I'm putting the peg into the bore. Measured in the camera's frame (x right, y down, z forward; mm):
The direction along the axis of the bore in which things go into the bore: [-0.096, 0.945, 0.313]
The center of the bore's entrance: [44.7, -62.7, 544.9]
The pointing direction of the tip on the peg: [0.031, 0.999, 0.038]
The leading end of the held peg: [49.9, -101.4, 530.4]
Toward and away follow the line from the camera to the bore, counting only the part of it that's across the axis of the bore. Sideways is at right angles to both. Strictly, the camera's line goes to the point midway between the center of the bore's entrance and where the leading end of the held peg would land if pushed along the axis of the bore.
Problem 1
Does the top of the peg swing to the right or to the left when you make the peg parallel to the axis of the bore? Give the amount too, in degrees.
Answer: 9° right
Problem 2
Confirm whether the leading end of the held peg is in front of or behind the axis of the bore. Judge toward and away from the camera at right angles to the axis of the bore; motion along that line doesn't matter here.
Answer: in front
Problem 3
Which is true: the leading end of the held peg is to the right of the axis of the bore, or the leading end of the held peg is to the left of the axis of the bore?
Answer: right
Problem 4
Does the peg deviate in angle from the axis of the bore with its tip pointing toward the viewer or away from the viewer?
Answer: toward
